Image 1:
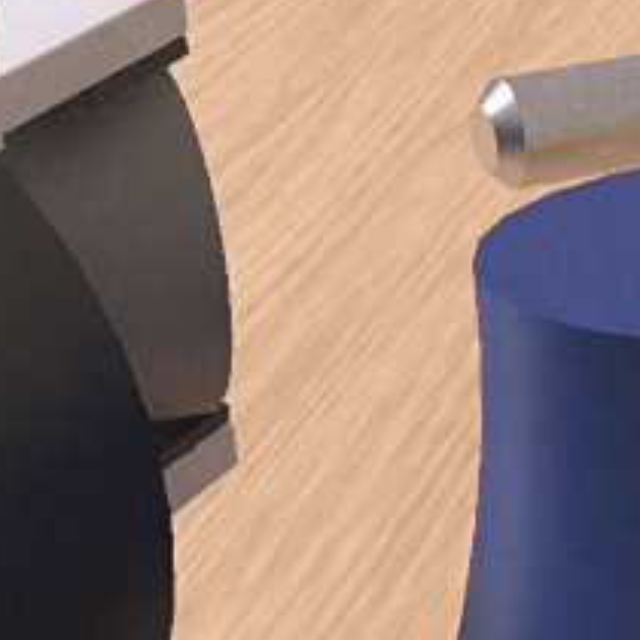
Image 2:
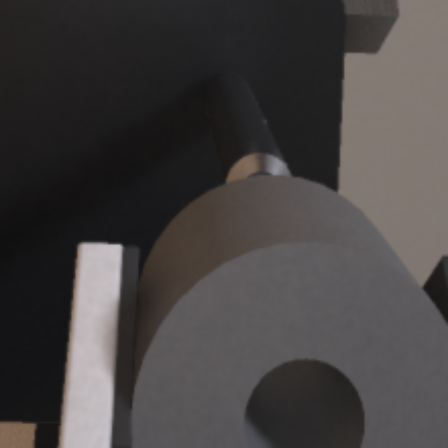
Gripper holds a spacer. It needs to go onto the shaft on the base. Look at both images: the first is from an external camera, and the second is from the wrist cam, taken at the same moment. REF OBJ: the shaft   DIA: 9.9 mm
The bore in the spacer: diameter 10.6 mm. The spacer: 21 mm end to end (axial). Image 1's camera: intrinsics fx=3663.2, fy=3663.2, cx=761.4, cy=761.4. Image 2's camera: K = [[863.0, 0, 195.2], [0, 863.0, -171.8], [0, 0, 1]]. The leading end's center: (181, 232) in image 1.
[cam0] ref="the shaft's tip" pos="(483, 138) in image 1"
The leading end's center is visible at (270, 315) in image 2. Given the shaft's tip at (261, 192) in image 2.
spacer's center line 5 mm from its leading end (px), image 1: (122, 242)
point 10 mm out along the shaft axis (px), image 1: (375, 157)
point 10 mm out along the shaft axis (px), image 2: (271, 220)
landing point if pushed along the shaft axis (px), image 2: (242, 212)
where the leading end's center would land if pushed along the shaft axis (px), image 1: (498, 175)

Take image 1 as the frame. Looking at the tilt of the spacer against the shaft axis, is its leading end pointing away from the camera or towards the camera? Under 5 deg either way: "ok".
ok

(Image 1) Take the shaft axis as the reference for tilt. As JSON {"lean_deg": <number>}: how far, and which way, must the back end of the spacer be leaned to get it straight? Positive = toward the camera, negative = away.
{"lean_deg": 3}

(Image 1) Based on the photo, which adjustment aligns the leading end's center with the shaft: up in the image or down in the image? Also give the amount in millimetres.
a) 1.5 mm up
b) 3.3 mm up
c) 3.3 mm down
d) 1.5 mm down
b

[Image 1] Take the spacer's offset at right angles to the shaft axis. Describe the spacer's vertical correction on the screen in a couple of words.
Move it up

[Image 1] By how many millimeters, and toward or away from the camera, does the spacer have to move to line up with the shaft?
2.0 mm away from the camera.

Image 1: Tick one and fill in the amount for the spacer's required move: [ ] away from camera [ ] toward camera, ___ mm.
Away from camera, 2.0 mm
